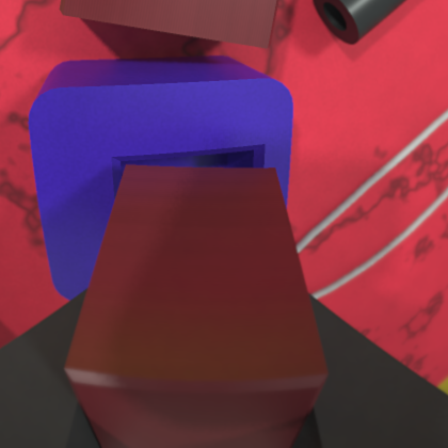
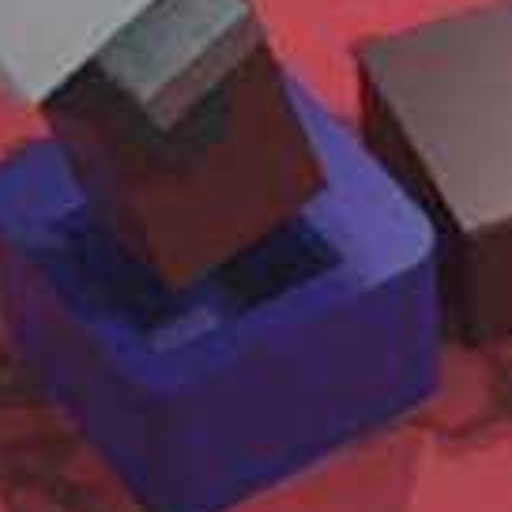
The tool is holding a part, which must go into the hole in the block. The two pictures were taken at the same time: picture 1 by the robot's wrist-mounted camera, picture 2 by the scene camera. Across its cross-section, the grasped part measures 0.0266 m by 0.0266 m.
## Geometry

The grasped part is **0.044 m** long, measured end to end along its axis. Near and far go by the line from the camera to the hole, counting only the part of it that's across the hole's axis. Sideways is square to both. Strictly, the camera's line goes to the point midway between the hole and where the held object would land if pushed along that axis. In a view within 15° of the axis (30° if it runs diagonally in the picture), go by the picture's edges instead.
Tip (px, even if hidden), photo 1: (199, 221)
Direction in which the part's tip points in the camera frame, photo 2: [0.30, 0.75, 0.59]
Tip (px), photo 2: (209, 203)
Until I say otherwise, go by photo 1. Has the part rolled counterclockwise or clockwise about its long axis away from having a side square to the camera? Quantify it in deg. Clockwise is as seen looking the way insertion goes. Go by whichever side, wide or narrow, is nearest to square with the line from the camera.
0.0 degrees
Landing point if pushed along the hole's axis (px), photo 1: (192, 206)
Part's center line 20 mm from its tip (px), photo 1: (197, 299)
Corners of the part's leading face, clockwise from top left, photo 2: (98, 213), (239, 121), (323, 193), (178, 290)
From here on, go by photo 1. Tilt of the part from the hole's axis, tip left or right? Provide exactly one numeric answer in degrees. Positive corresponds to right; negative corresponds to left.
16.5
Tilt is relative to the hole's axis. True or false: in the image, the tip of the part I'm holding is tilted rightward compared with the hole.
True
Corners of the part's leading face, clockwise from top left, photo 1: (132, 166), (269, 169), (257, 265), (139, 262)
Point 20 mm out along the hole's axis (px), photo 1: (218, 275)
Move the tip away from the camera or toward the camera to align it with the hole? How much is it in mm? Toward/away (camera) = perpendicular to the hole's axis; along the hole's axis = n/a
Away, 2.9 mm
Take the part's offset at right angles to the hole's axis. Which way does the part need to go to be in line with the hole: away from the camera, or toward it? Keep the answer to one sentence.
It needs to go away from the camera.
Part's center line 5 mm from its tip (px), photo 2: (198, 177)
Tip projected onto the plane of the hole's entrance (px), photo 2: (213, 234)
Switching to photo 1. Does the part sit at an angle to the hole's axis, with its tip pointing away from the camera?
No
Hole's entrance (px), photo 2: (194, 243)
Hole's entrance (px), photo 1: (191, 219)
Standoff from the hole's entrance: 6.4 mm
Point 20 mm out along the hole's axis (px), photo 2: (181, 147)
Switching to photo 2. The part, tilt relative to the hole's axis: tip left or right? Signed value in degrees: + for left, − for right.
-14.1
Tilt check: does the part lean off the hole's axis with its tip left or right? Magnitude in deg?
Right, 14.1 degrees
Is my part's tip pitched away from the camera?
No.
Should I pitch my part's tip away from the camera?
Yes.
